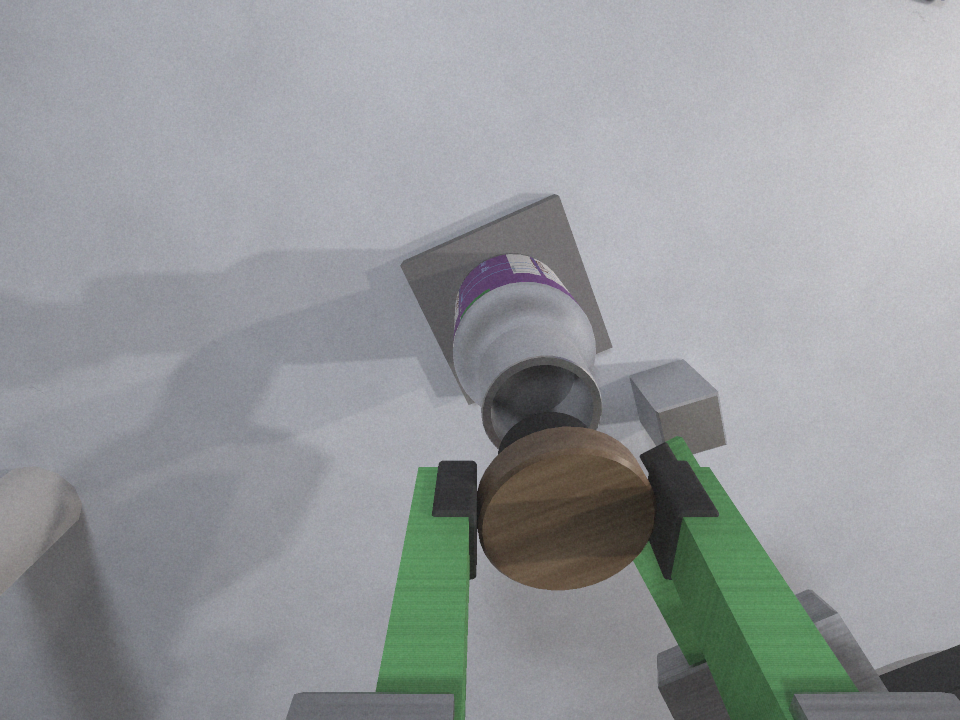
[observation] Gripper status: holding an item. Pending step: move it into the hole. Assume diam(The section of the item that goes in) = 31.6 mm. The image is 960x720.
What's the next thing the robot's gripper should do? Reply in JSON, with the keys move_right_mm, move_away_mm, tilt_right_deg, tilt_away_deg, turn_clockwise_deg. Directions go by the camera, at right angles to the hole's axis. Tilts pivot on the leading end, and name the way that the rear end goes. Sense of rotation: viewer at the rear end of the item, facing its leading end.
{"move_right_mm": 2.2, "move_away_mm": -7.6, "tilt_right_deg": -1, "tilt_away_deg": -3, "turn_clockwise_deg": 0}
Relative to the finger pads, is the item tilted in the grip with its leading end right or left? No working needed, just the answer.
Left
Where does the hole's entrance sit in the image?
[542, 412]
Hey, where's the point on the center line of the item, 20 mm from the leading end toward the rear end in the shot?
[560, 499]
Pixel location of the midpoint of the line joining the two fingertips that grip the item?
[561, 492]
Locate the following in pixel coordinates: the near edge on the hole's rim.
[529, 367]
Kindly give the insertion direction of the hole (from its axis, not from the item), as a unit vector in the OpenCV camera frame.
[-0.03, -0.37, 0.93]
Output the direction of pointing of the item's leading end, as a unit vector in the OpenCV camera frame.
[-0.06, -0.41, 0.91]
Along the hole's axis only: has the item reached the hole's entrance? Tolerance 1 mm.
No
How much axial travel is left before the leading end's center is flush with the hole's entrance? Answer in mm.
12.1 mm
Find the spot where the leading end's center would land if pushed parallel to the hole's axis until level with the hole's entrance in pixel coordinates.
[541, 434]
